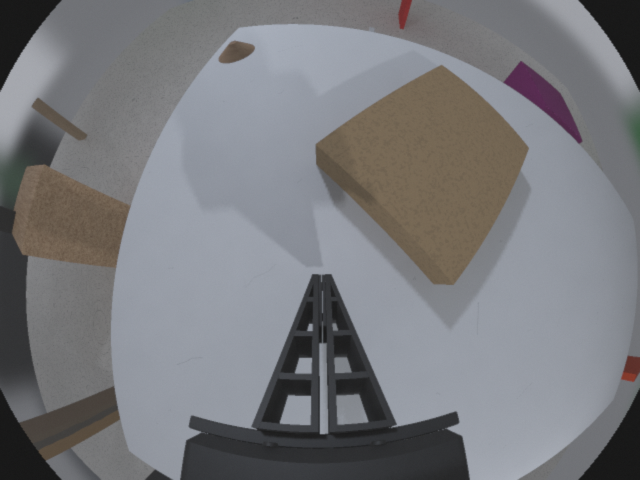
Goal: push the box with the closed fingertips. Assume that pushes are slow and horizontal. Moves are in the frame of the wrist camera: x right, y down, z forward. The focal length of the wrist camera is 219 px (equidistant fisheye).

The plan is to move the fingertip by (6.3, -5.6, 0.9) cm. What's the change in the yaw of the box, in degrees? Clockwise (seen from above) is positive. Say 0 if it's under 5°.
0

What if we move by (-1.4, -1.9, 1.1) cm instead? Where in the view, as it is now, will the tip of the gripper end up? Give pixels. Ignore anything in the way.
(298, 250)

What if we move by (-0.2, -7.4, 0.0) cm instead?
(319, 157)
